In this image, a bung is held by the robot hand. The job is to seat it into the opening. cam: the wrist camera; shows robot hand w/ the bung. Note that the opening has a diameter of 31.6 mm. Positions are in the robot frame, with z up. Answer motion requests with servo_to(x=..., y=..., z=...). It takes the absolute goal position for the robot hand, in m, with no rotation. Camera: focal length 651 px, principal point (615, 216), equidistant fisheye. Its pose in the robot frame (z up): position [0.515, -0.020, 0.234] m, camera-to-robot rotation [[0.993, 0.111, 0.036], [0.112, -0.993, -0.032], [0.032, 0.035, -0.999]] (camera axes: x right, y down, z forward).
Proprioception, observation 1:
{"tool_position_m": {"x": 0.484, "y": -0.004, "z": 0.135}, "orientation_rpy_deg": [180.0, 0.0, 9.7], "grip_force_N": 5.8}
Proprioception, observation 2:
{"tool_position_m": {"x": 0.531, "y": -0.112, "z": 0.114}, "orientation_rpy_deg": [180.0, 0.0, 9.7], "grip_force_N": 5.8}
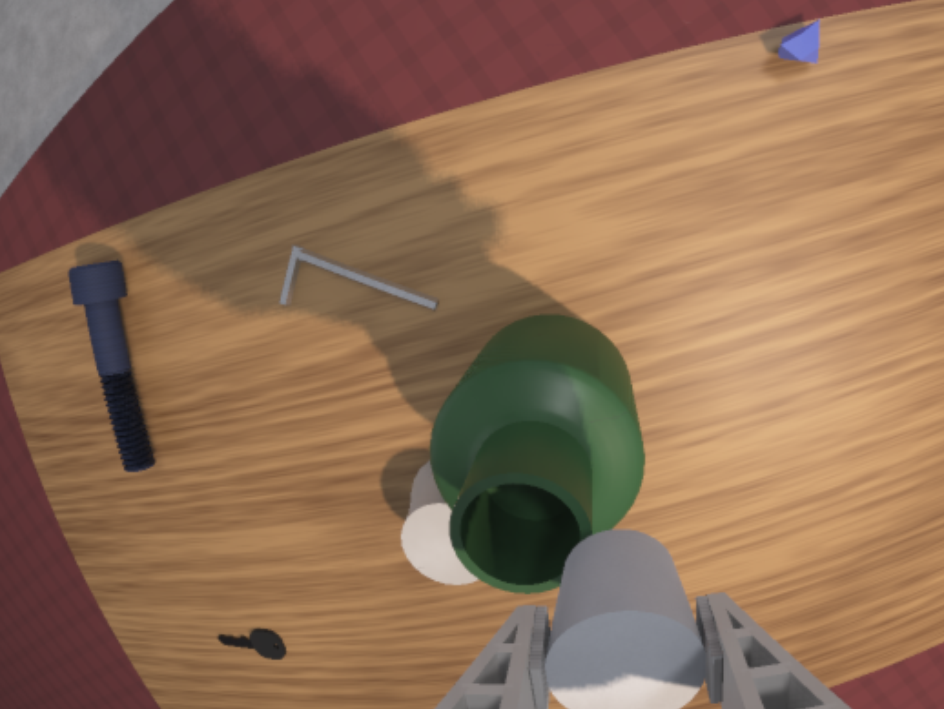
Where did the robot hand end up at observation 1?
{"x": 0.484, "y": -0.004, "z": 0.135}
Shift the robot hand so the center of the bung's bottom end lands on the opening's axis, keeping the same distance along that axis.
servo_to(x=0.505, y=-0.108, z=0.114)
